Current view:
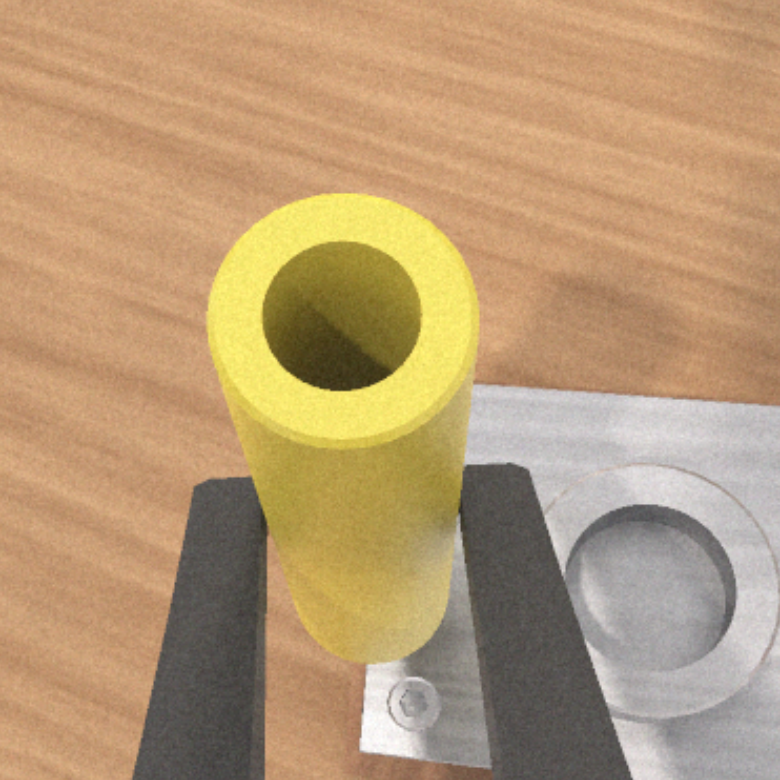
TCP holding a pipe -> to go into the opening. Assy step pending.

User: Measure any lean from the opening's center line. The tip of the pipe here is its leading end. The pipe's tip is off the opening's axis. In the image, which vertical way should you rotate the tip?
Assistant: Up

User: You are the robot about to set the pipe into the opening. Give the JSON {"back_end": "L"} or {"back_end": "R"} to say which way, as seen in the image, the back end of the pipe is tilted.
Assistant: {"back_end": "R"}

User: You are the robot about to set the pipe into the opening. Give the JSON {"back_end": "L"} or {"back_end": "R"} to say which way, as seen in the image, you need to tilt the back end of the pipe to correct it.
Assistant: {"back_end": "L"}

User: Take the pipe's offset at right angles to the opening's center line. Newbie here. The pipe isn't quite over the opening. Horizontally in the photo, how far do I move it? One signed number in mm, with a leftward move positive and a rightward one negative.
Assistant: -26.6 mm

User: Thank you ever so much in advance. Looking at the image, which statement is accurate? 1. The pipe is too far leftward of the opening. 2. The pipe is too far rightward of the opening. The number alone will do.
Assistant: 1
